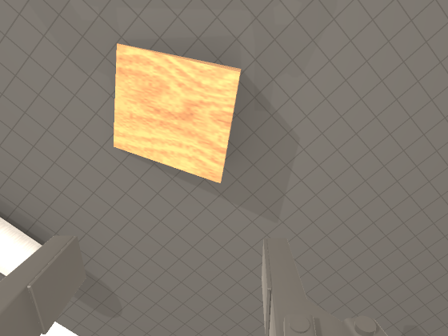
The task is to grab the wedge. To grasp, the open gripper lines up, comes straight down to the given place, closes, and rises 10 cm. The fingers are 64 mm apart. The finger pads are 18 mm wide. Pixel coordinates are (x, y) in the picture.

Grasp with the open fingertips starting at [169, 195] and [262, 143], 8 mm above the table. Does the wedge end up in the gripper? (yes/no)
no
